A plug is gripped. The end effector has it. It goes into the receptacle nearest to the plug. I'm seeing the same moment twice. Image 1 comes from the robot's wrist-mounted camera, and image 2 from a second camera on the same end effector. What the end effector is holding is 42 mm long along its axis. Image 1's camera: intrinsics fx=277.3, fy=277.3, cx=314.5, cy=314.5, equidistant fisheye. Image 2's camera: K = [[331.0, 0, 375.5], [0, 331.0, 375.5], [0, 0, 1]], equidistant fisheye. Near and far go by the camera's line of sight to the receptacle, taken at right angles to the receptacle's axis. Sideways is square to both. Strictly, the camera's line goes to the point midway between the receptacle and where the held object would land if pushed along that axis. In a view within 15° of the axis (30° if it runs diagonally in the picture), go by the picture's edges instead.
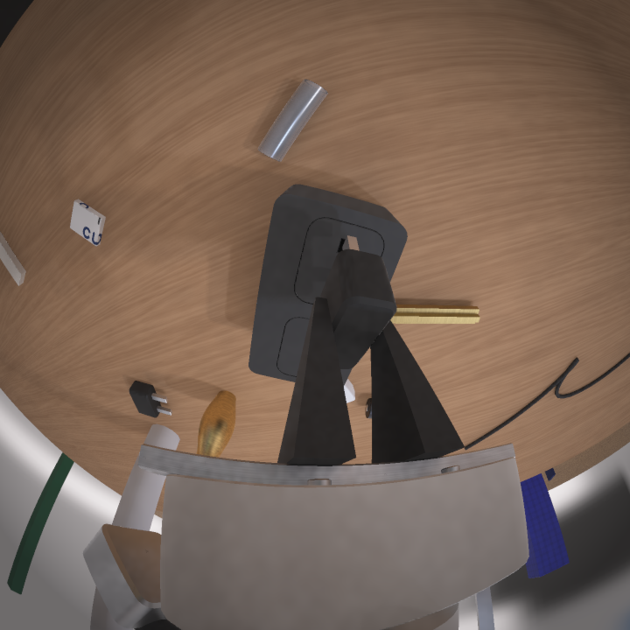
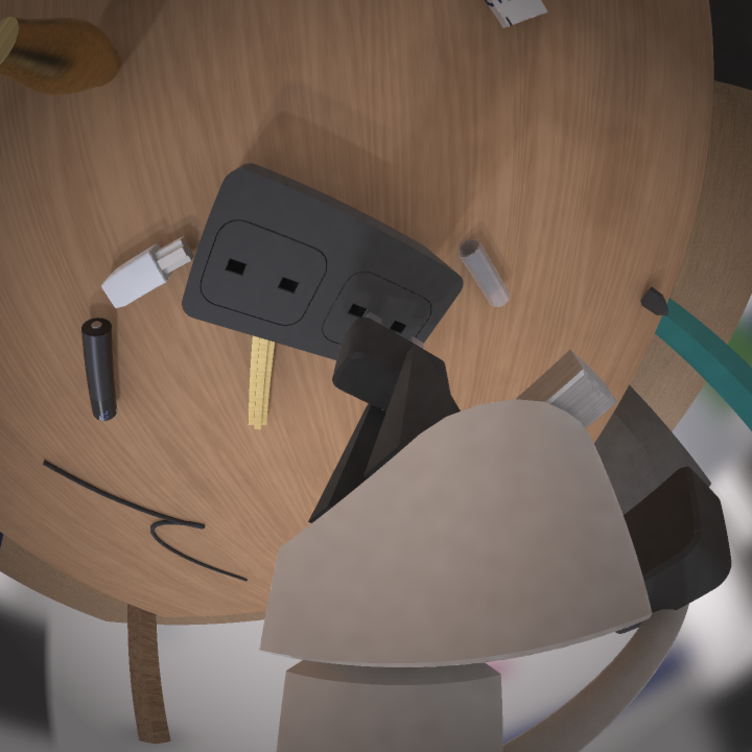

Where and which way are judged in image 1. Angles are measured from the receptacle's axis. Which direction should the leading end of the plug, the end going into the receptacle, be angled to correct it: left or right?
right
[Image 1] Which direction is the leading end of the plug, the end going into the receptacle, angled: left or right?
left
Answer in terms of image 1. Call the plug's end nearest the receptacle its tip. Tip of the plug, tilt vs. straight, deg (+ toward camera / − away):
18°
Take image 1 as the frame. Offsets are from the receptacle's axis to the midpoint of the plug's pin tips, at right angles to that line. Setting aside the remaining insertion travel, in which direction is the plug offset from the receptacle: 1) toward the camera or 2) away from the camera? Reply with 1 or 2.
1
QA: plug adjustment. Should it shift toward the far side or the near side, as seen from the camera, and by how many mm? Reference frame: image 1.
Far side, 5.9 mm
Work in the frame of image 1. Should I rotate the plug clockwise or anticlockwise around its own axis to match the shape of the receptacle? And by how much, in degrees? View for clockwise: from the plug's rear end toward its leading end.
1° anticlockwise
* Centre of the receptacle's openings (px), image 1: (337, 268)
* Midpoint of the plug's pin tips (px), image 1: (341, 261)
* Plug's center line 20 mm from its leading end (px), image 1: (345, 294)
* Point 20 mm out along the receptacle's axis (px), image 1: (338, 287)
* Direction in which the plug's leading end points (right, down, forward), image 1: [-0.02, -0.78, 0.63]
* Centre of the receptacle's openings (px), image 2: (378, 319)
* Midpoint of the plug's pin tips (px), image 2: (394, 330)
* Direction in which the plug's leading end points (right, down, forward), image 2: [0.05, -0.64, 0.77]
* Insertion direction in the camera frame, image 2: [-0.27, -0.63, 0.73]
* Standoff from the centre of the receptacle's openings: 0.0058 m
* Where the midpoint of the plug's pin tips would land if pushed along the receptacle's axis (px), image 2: (390, 323)
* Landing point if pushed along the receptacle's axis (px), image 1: (340, 256)
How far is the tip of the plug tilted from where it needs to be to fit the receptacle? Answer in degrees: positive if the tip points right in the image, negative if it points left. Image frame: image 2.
+16°
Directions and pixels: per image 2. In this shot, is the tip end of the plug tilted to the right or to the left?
It's tilted to the right.
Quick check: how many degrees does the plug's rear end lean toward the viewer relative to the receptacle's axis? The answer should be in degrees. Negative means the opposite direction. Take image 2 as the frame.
+10
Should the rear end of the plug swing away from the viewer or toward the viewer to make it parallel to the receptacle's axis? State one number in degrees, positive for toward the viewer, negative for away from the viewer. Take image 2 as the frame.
-10
